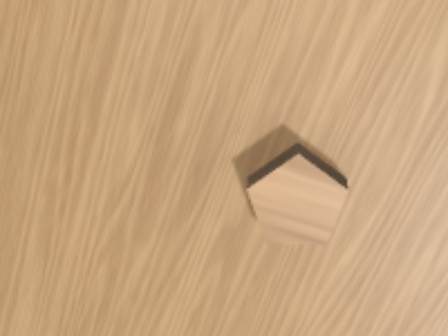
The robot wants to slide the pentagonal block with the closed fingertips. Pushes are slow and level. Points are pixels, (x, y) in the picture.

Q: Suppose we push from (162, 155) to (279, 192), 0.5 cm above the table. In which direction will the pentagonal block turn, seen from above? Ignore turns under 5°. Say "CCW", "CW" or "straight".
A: straight
